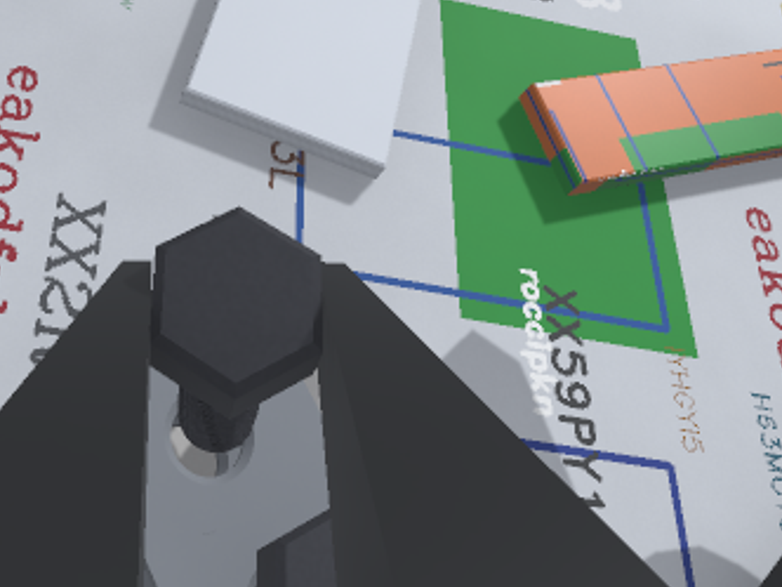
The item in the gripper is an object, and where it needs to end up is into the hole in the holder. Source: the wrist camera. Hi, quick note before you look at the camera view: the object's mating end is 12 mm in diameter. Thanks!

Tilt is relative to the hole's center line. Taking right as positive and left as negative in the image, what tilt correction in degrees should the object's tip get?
-11°
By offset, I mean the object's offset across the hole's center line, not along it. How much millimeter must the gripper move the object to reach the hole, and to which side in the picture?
2.3 mm to the right
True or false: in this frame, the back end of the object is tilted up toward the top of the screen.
False
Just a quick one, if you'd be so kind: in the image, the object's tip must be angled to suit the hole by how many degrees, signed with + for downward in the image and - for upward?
+2°
